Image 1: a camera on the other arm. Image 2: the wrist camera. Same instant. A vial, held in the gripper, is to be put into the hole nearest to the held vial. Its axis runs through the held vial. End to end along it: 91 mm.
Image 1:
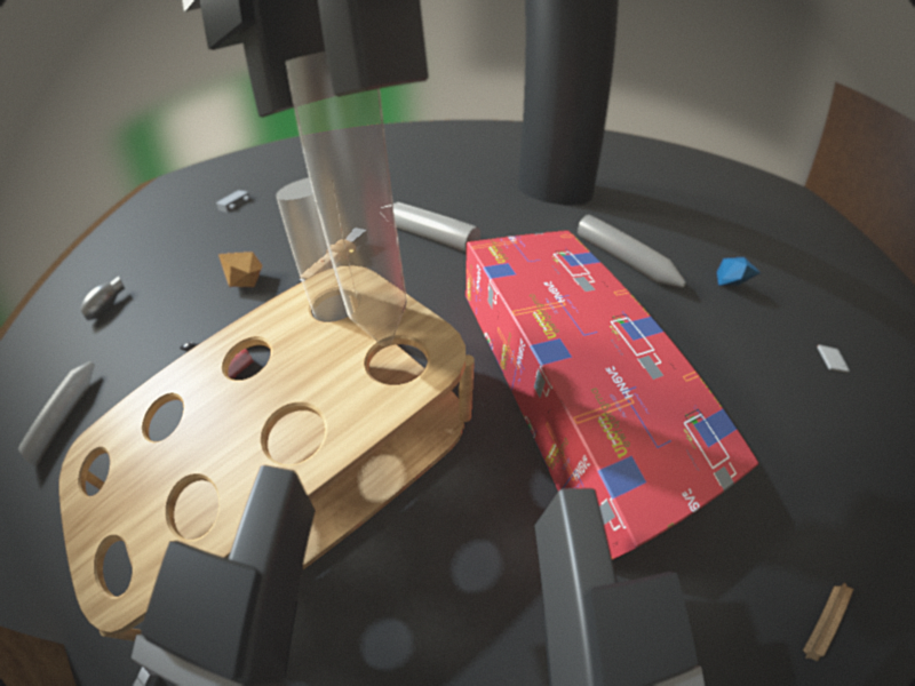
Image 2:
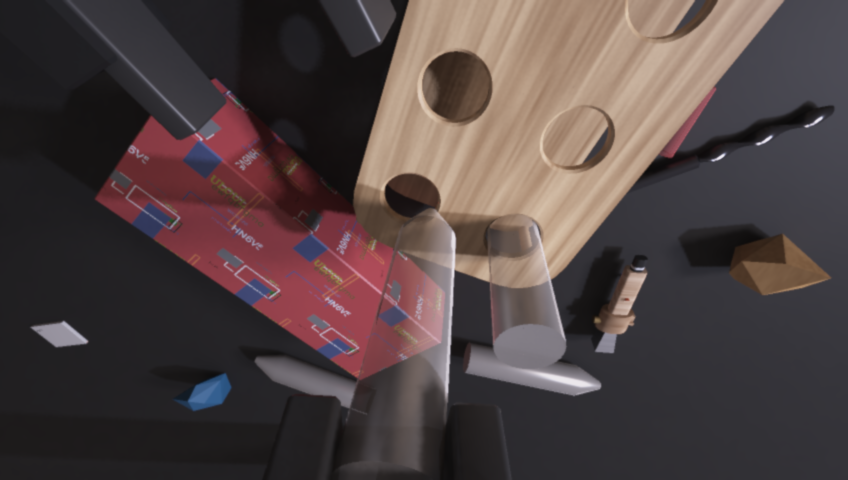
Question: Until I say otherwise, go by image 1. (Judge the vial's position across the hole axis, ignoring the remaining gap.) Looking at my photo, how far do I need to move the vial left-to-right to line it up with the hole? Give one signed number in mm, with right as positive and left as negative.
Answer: +2.5 mm
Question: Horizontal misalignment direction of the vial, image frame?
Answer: left
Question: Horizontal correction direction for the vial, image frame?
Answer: right
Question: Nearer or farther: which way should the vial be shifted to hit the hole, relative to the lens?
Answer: Nearer
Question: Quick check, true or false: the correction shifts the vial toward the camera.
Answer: True
